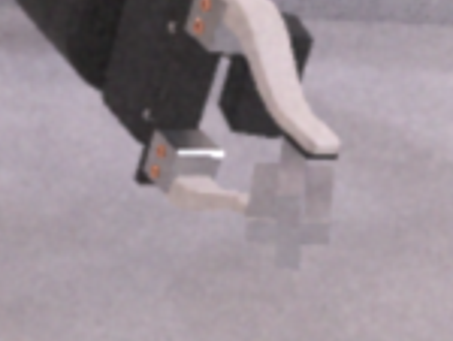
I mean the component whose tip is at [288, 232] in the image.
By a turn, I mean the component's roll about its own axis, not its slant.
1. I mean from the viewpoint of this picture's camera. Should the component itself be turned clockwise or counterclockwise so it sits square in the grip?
clockwise

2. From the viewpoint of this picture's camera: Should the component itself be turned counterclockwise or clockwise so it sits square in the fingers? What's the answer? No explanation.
clockwise

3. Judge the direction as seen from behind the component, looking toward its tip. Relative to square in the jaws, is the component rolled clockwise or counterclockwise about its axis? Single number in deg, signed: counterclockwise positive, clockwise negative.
-18

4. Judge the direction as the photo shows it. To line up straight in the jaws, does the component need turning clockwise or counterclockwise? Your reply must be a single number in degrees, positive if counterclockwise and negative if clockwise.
-18
